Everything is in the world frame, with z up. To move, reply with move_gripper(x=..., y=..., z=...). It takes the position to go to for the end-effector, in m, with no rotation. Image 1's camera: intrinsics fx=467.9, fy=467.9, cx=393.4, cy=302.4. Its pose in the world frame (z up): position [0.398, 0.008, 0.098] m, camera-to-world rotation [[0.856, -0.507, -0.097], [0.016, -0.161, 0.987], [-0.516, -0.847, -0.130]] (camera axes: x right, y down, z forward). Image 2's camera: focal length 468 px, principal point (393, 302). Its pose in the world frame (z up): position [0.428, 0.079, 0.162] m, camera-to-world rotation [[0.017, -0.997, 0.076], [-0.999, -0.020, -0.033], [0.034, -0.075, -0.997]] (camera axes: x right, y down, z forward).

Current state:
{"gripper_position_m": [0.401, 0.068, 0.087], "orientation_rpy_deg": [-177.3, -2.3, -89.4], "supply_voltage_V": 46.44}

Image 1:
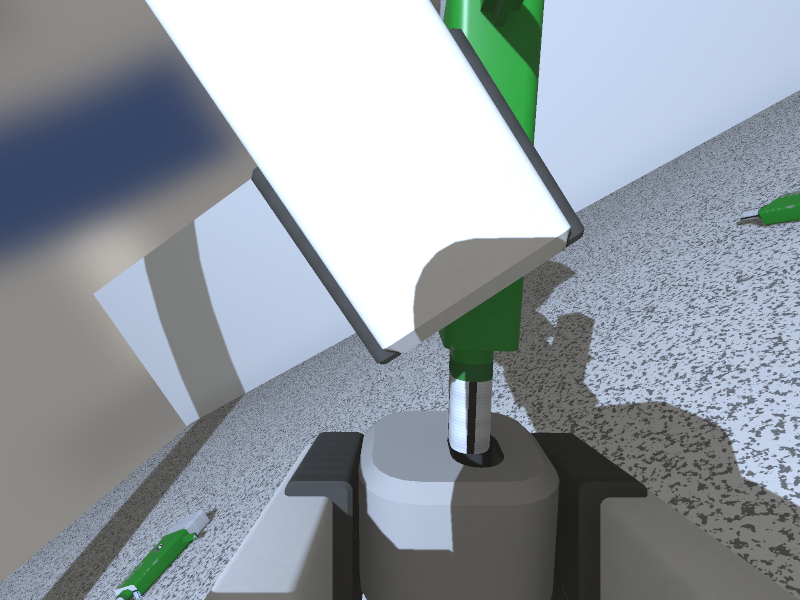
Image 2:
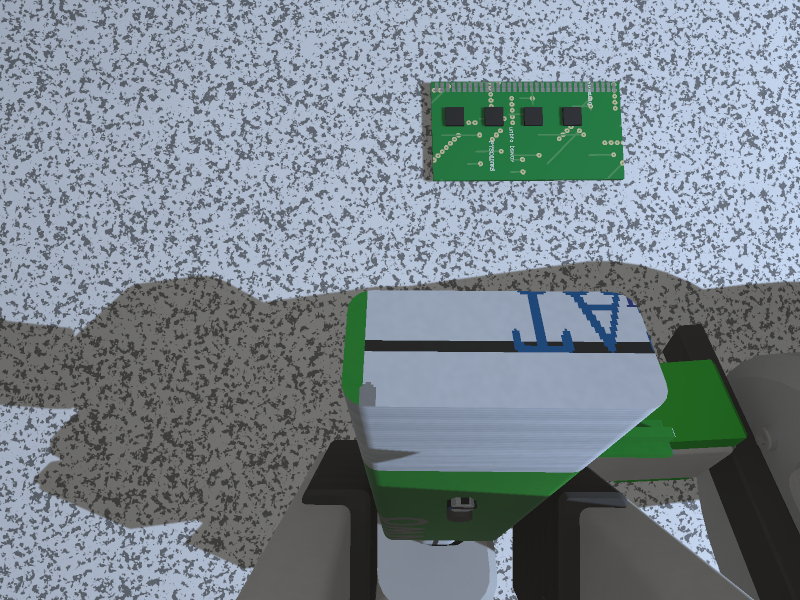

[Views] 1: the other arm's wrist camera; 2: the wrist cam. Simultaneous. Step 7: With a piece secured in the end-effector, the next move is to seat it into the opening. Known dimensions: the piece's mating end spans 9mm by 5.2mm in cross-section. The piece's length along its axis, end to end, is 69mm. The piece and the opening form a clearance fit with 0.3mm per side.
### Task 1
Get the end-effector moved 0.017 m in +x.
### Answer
move_gripper(x=0.418, y=0.068, z=0.087)
